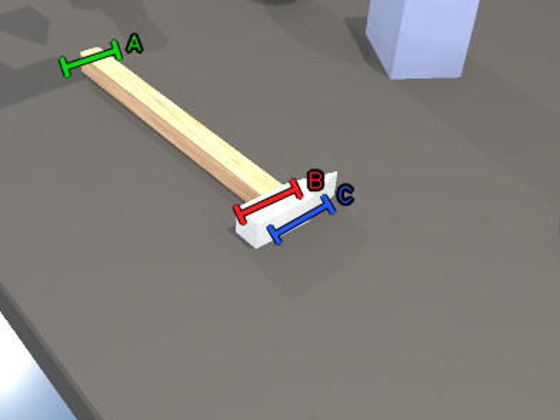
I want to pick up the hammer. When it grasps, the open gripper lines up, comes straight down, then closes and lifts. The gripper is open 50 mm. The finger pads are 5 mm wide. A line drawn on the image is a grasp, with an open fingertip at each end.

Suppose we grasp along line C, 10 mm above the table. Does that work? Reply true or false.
false
